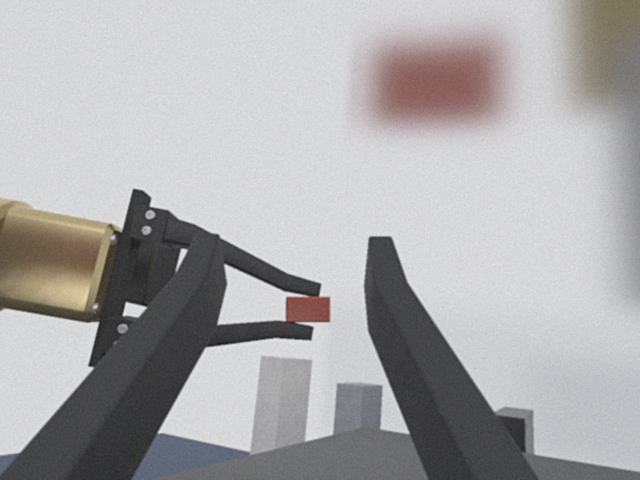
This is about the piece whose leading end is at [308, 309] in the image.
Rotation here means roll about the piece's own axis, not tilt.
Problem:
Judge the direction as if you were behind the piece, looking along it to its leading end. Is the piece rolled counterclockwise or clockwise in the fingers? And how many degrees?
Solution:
Clockwise, 10°
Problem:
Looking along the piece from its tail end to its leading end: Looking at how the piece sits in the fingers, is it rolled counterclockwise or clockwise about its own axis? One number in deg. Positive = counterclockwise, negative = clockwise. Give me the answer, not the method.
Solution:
-10
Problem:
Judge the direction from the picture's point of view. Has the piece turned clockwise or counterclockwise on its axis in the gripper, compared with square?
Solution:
Counterclockwise
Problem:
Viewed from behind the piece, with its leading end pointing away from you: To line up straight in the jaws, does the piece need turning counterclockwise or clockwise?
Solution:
Counterclockwise
